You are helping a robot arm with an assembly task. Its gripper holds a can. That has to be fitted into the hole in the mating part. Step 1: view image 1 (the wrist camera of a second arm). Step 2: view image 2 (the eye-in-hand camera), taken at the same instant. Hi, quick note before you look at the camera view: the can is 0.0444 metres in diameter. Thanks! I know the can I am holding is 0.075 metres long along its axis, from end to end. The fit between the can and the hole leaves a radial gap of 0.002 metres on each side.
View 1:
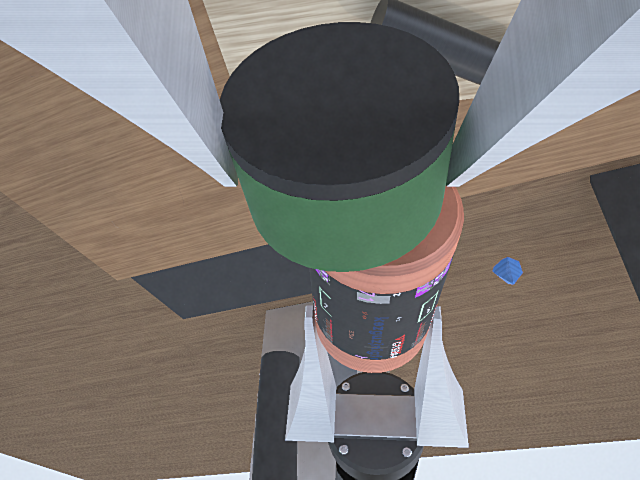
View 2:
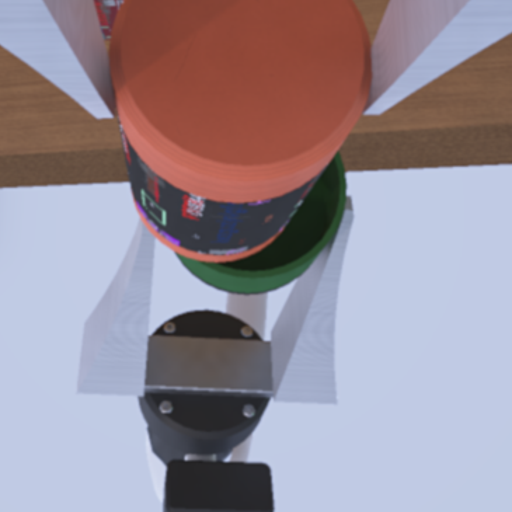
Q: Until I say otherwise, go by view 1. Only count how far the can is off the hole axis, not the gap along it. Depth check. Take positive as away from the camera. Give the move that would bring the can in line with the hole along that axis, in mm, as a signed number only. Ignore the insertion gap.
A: +1

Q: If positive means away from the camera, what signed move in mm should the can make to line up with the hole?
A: +1 mm

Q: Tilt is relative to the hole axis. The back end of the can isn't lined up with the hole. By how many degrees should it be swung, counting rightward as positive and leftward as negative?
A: +3.4°

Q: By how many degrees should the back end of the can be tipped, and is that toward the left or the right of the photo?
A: 3.4°, toward the right.

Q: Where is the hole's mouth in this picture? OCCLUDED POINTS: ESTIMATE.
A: [344, 188]

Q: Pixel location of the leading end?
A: [383, 203]

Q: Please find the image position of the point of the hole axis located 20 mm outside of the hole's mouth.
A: [348, 231]

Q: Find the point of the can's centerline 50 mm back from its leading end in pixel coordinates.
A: [374, 289]

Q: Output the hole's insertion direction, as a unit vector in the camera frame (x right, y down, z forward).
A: [-0.10, -0.56, -0.82]

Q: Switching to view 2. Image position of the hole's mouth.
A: [252, 184]

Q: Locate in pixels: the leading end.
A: [214, 181]

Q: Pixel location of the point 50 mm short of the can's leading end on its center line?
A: [230, 108]

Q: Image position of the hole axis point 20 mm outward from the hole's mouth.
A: [256, 160]

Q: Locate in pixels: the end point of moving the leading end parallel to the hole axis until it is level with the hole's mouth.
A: [214, 187]

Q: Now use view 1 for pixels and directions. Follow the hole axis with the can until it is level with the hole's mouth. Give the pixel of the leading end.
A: [383, 190]

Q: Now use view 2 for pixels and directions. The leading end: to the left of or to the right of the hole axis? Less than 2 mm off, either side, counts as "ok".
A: left

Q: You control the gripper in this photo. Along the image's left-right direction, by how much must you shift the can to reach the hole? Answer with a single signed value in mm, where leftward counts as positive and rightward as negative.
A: -10 mm

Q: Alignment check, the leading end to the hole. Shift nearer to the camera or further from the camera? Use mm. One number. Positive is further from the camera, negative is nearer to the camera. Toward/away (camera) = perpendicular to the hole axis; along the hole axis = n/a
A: 2

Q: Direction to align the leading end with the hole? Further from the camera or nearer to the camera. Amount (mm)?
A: further, 2 mm
